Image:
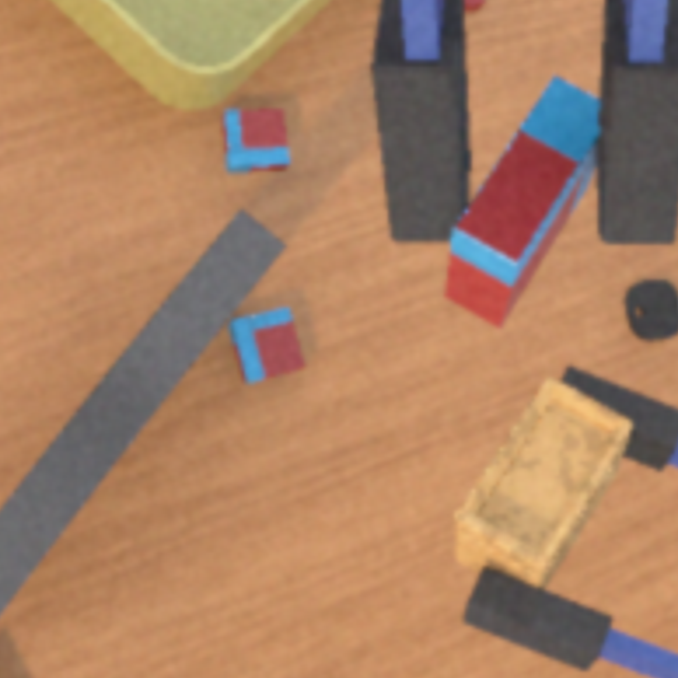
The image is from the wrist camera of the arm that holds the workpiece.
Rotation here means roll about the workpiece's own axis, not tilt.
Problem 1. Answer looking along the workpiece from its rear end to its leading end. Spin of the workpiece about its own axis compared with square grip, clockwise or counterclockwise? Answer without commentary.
clockwise
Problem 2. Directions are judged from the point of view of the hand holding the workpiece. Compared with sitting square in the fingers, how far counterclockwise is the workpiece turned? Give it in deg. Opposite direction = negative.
-29
